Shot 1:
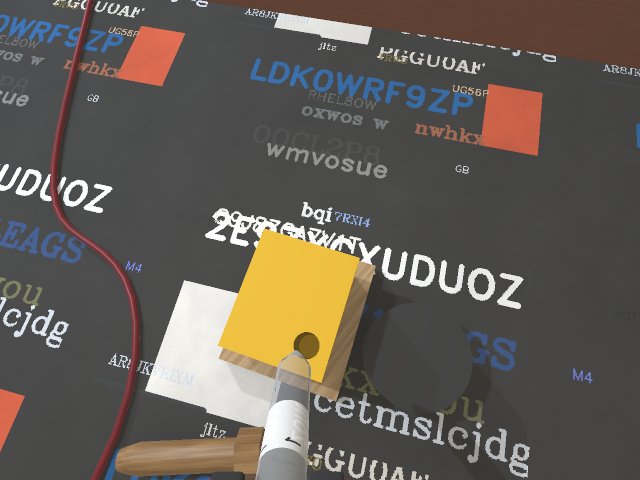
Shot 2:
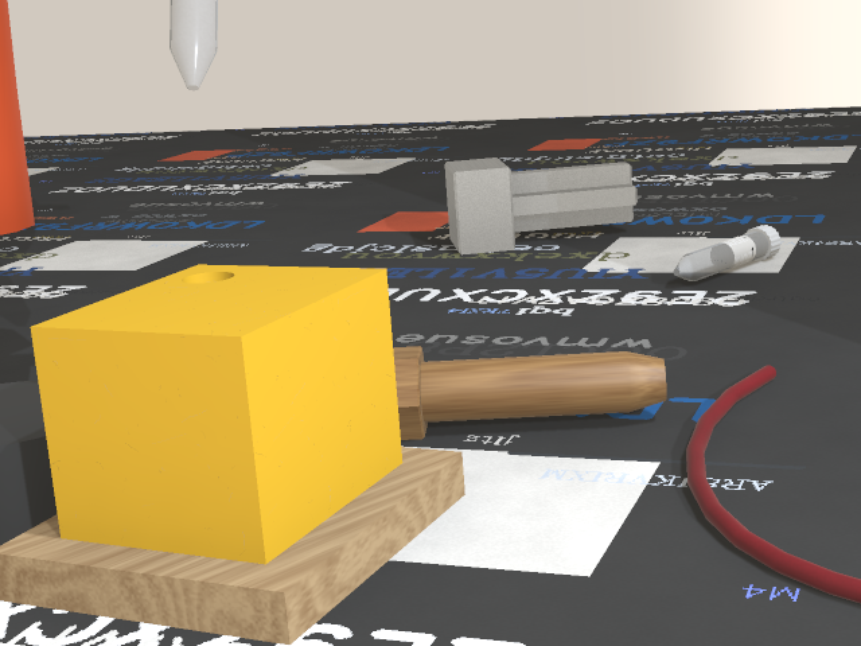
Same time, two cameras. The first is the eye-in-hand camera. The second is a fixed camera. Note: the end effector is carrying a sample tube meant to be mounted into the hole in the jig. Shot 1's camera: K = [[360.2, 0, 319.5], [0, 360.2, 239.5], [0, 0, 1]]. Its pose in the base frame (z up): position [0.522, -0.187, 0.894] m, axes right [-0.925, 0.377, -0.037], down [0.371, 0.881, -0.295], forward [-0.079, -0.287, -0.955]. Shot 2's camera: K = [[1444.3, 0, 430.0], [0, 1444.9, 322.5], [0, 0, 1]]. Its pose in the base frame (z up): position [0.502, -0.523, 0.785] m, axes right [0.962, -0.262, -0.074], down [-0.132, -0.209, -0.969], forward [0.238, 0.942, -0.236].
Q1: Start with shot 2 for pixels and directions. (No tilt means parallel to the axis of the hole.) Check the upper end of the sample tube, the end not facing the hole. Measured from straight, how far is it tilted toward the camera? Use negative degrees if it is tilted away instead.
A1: -30°
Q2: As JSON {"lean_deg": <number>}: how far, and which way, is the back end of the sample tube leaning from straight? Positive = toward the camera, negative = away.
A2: {"lean_deg": -30}
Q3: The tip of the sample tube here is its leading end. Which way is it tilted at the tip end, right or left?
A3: left
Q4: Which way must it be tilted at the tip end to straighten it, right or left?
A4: right
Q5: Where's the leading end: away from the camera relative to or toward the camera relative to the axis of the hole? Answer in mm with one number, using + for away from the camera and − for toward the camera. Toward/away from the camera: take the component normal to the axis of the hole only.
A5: 3.2
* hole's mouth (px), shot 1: (306, 345)
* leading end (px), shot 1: (296, 353)
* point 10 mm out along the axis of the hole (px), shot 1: (304, 345)
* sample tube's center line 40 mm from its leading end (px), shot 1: (285, 443)
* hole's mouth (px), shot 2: (208, 277)
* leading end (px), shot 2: (192, 87)
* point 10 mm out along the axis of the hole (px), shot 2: (203, 234)
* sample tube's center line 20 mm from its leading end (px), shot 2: (194, 8)
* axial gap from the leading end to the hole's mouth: 43.0 mm
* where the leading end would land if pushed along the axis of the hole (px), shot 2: (213, 274)
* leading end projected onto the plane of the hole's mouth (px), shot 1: (305, 353)
